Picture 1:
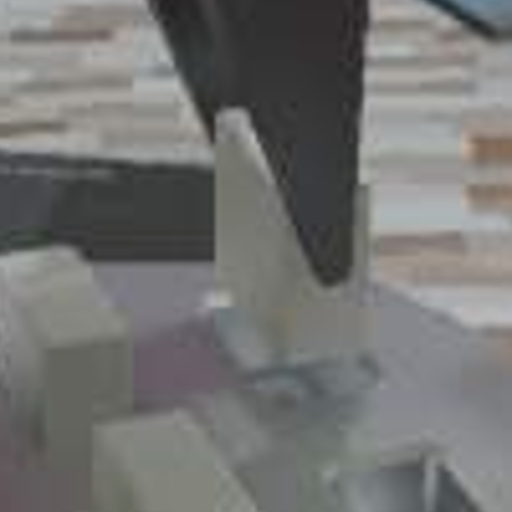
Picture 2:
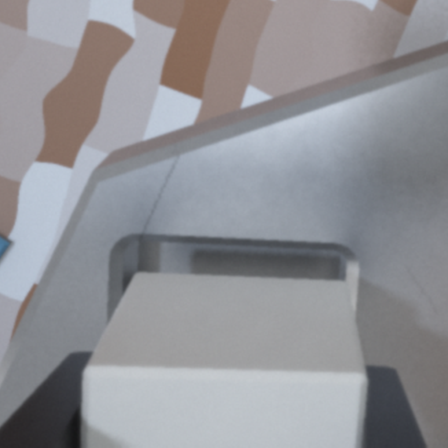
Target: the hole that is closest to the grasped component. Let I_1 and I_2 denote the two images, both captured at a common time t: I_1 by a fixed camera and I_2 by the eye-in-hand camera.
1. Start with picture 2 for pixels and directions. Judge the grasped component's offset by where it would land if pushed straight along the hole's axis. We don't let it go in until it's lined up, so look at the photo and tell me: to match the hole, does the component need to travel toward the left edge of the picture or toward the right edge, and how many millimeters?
Toward the left edge, 1.6 mm
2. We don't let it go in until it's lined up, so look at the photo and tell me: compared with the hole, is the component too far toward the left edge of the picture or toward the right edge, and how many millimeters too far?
Toward the right edge, 1.6 mm
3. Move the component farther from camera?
No
